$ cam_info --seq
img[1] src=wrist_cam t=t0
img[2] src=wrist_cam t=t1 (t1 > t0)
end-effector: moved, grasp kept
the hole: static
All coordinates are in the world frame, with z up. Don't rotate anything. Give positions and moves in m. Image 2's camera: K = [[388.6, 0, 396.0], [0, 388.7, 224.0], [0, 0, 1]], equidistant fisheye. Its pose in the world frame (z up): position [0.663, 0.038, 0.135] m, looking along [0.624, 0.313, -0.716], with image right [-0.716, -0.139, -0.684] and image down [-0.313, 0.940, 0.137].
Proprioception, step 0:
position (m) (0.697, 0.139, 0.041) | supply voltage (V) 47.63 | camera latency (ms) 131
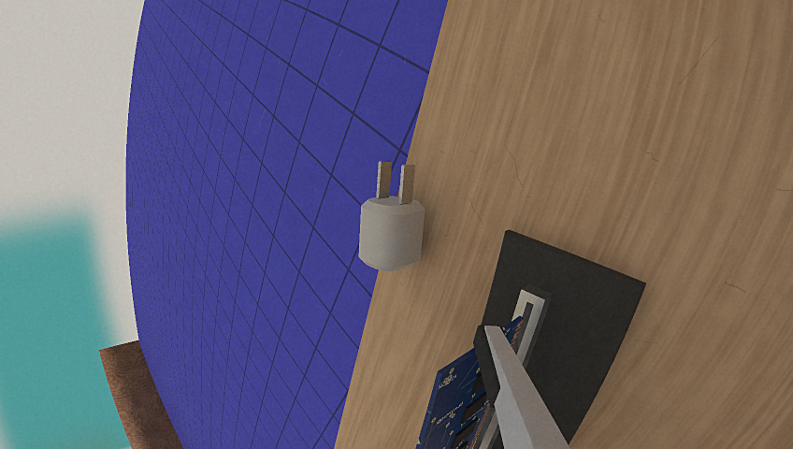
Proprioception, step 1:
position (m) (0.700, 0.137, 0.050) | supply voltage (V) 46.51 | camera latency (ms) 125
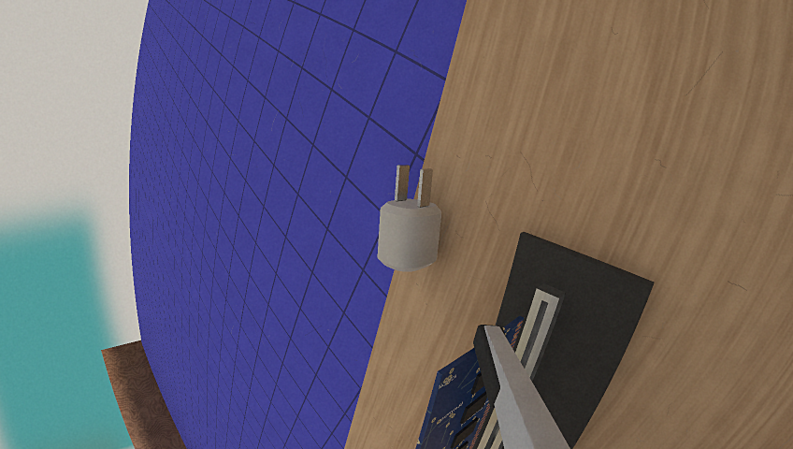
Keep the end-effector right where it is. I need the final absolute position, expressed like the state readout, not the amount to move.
(0.700, 0.137, 0.050)
